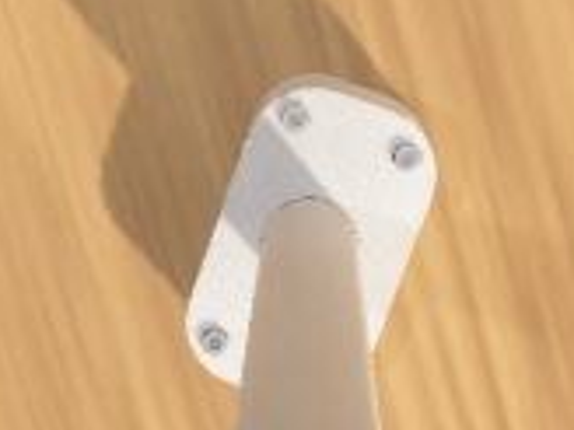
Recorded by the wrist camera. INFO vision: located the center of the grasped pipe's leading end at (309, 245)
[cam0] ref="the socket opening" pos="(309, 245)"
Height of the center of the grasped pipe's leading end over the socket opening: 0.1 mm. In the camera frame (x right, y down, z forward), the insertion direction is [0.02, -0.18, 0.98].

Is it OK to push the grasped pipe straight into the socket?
Yes. It's lined up and straight, so guide it straight in.
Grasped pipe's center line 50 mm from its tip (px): (307, 357)
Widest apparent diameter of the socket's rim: 97 px
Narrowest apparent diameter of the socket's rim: 94 px
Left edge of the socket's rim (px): (261, 244)
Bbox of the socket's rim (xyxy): [261, 197, 358, 291]
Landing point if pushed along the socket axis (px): (309, 245)
